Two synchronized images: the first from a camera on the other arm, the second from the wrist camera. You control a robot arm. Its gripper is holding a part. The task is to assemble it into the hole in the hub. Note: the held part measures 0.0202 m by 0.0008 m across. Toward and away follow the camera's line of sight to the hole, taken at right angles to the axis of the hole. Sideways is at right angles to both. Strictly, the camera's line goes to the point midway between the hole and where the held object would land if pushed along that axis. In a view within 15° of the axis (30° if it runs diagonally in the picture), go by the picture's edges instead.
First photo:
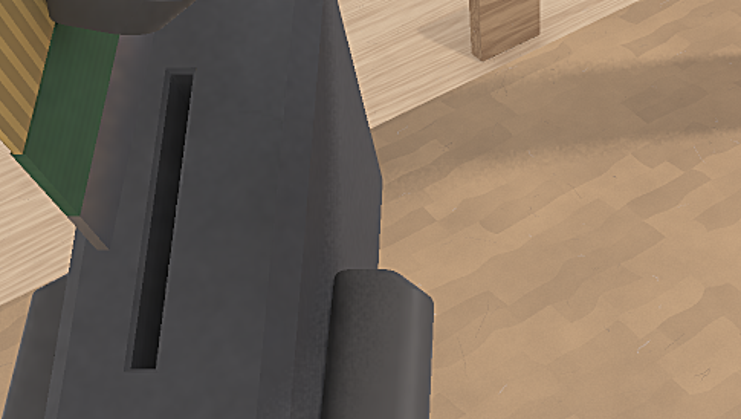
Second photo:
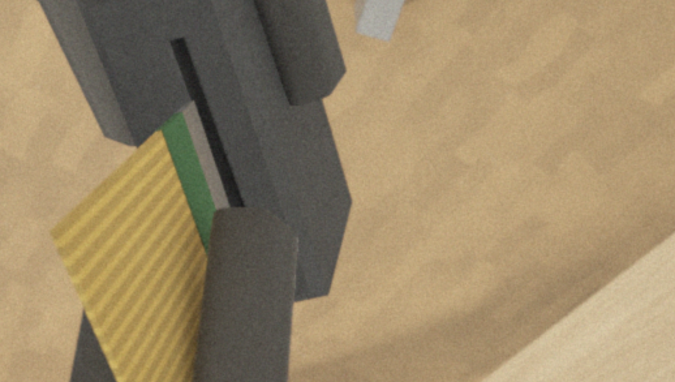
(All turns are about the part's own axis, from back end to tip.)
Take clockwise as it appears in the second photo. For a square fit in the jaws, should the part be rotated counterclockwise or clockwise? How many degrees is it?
Clockwise, 11 deg

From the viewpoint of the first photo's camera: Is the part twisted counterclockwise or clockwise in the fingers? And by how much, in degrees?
Counterclockwise, 11 deg

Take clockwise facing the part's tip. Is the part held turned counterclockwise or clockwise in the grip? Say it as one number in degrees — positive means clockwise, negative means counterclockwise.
11

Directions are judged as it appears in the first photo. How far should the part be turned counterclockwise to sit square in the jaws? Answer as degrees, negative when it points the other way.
-11
